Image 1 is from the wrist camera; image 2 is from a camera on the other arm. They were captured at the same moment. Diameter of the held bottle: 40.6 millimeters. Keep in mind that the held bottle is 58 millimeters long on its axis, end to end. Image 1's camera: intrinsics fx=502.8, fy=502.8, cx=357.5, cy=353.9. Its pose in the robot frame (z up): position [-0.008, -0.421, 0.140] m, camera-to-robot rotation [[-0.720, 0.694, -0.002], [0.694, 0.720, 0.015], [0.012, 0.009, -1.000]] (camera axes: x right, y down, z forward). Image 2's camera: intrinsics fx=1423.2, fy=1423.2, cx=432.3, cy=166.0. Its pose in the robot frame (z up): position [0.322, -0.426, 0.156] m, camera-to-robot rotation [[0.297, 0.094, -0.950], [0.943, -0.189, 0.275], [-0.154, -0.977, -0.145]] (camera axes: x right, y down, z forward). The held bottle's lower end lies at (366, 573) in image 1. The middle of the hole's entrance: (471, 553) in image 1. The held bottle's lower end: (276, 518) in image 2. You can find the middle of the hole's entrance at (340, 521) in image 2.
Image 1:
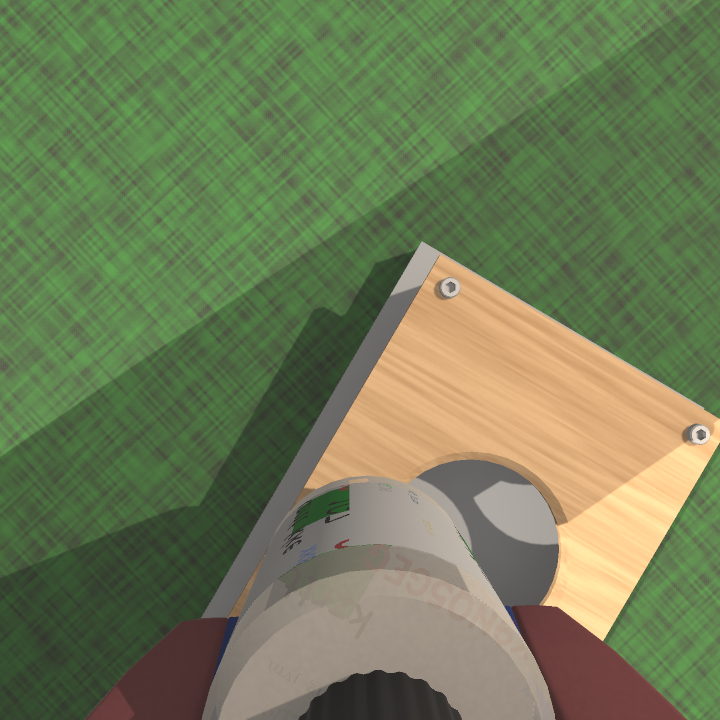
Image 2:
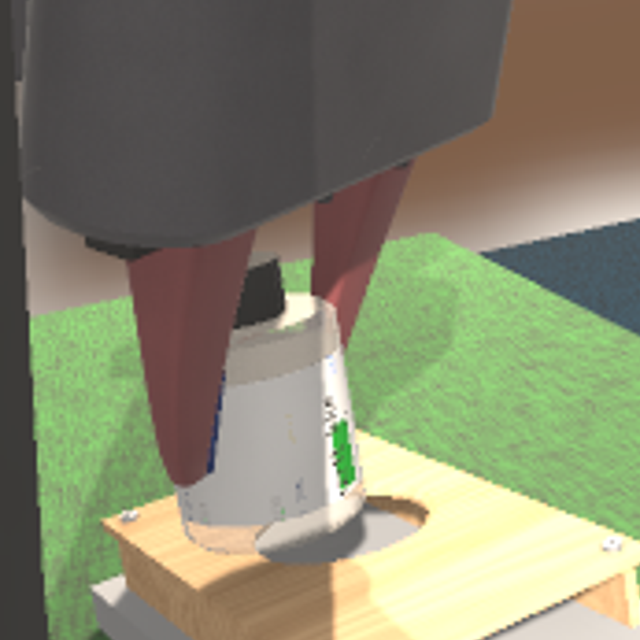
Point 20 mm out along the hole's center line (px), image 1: (496, 597)
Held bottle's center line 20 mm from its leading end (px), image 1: (370, 629)
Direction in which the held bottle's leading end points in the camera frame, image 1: [-0.02, -0.01, 1.00]
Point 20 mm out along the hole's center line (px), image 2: (326, 440)
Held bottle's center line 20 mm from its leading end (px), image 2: (261, 432)
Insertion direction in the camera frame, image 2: [0.15, 0.98, 0.15]
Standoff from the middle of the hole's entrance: 11 mm
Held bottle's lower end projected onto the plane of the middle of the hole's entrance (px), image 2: (285, 565)
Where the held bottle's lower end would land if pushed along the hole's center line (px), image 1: (365, 551)
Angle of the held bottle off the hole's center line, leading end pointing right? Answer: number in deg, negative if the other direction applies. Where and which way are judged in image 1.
0
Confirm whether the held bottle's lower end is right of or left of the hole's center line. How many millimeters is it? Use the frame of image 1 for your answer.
22 mm left
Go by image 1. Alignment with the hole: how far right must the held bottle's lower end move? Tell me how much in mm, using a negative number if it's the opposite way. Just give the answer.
22
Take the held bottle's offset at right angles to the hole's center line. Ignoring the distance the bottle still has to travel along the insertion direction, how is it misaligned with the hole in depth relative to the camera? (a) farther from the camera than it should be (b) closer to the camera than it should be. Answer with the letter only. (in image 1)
b
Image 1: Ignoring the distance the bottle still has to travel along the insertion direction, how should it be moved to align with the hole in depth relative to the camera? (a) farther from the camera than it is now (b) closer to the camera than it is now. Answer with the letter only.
a
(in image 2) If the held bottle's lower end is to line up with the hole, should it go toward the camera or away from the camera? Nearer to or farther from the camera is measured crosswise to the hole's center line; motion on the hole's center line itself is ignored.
Away
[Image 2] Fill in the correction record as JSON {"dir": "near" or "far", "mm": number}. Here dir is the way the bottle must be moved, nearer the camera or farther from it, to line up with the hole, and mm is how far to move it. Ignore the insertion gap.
{"dir": "far", "mm": 19}
